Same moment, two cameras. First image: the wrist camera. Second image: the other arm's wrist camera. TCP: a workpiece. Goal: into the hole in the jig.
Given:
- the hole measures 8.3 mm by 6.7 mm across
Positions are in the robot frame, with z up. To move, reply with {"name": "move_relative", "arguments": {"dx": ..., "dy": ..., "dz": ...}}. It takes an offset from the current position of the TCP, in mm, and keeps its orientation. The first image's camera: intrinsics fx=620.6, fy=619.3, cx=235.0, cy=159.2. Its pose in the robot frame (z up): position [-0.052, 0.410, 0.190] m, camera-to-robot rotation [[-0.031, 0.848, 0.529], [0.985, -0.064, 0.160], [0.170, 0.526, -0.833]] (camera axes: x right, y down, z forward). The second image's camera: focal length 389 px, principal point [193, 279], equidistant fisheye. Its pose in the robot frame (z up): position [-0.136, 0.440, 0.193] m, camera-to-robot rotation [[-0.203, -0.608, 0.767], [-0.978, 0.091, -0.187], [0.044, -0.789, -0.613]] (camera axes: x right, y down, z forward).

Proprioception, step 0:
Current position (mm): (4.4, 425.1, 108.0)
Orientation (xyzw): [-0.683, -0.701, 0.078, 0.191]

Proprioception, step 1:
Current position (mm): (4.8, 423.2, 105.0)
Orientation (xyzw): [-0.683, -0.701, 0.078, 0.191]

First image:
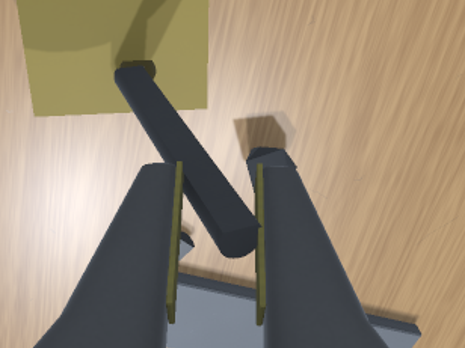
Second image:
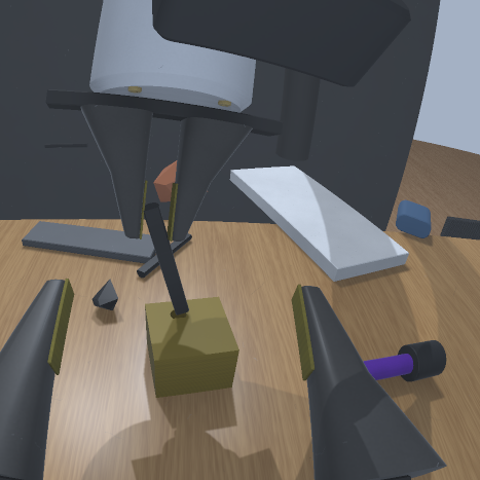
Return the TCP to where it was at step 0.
{"name": "move_relative", "arguments": {"dx": -0.4, "dy": 1.9, "dz": 3.0}}

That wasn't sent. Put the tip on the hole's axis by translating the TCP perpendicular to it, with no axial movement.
{"name": "move_relative", "arguments": {"dx": -0.1, "dy": 1.9, "dz": 0.0}}
